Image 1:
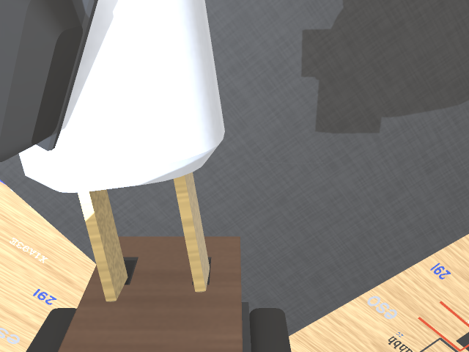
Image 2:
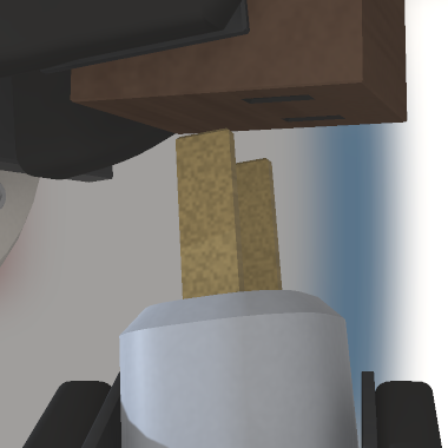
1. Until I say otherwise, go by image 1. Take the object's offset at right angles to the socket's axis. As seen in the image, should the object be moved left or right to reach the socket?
Right
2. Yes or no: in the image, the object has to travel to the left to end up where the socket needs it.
No
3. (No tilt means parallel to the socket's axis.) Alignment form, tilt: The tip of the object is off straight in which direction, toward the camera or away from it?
The tip is off straight by 9° toward the camera.
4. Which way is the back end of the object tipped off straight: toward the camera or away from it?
The back end is tipped away from the camera.
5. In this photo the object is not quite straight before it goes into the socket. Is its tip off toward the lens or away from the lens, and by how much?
Toward the lens, 9°
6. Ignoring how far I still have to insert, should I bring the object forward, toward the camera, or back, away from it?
I should bring it back.
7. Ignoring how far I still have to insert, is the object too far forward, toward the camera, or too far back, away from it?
It's too far forward.
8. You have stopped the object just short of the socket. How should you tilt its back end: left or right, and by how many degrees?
Right, 7°
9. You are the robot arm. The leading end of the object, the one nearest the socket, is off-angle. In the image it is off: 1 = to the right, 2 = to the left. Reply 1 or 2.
1
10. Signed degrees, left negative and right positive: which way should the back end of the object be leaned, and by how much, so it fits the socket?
+7°
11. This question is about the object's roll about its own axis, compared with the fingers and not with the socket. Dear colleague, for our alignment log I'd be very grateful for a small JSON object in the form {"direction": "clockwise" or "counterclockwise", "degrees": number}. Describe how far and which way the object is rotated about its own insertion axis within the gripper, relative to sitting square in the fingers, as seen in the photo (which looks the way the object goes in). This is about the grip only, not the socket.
{"direction": "counterclockwise", "degrees": 13}
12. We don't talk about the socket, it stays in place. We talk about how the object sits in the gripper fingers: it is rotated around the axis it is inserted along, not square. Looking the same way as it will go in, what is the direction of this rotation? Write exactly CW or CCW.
CCW
